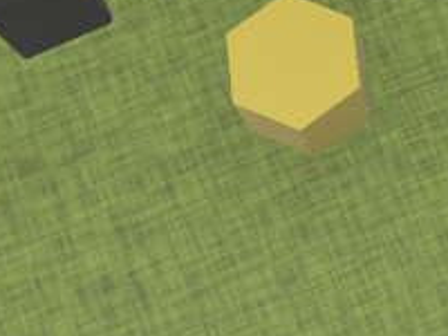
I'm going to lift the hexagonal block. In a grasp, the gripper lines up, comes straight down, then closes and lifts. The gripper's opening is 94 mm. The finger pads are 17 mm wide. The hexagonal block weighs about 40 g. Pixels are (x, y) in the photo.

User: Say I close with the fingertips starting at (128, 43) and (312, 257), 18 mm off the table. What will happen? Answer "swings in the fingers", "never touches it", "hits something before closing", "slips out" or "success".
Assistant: never touches it
